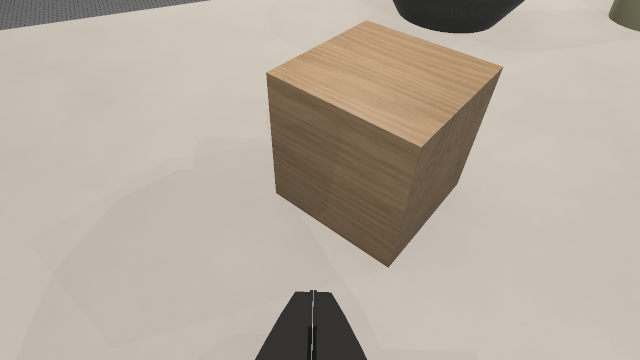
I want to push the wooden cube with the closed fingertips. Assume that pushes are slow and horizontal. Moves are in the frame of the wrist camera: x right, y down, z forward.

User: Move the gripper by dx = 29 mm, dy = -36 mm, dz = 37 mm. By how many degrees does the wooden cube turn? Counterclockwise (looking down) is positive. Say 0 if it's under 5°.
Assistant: 19

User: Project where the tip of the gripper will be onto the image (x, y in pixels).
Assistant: (383, 198)

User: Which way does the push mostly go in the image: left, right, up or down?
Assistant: up

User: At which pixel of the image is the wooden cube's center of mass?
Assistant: (376, 137)

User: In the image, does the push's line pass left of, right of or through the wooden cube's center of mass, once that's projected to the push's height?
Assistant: Right of it

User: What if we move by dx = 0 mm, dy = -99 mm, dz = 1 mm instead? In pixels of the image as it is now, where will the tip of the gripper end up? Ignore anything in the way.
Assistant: (312, 12)

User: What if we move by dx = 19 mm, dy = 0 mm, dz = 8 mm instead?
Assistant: (368, 305)
